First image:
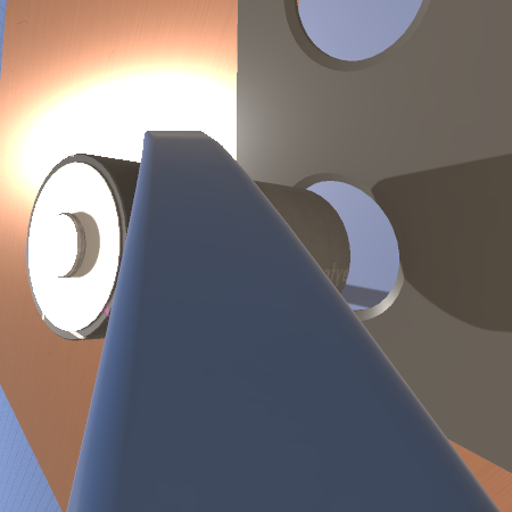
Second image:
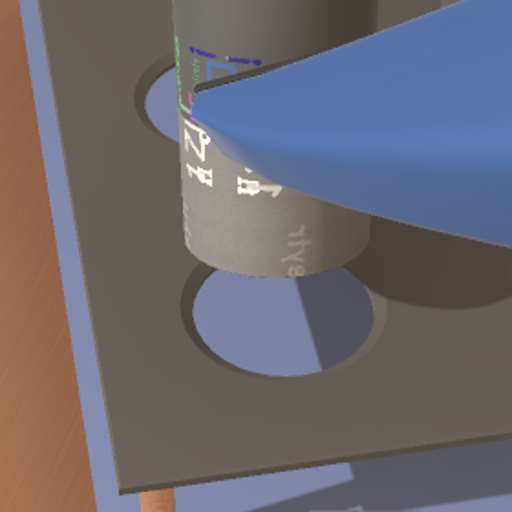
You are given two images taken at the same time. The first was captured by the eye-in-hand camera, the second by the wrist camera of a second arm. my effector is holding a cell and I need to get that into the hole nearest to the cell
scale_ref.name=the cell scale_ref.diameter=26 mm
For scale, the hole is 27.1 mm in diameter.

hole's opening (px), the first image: x=333, y=247
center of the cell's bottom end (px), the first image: x=289, y=254
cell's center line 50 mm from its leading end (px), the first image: x=68, y=245
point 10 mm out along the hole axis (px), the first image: x=300, y=259
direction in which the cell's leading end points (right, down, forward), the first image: [0.79, 0.08, 0.61]
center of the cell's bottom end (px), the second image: x=276, y=237
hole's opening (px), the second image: x=283, y=304
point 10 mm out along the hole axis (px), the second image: x=285, y=253
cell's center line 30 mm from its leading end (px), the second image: x=275, y=18
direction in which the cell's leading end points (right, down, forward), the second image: [0.01, 0.78, 0.62]
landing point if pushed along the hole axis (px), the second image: x=275, y=299
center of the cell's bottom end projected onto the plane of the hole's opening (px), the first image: x=329, y=240
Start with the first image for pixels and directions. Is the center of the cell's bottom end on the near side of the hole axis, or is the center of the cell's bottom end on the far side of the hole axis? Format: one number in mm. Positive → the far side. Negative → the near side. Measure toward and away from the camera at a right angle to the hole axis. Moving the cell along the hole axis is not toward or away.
0.3
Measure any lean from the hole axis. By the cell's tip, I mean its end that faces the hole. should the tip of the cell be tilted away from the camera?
no
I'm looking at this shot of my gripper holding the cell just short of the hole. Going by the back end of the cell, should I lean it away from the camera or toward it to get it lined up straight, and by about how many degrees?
Away from the camera, 10°
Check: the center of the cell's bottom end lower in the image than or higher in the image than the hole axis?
higher
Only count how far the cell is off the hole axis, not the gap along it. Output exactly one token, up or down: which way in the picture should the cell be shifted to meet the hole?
down
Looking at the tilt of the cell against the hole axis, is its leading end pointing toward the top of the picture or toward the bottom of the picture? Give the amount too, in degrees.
down, 13°
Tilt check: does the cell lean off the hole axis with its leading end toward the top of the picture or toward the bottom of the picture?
down
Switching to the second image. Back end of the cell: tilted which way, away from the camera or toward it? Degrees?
Away from the camera, 16°
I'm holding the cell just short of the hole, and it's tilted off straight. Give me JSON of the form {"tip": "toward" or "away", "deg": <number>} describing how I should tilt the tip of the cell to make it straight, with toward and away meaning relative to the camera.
{"tip": "away", "deg": 16}
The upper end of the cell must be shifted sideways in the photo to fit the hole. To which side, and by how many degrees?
Right, 2°
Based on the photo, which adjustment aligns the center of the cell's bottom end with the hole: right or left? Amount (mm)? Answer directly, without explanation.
right, 1.3 mm
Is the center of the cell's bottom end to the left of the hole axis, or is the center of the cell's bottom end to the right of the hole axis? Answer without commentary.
left
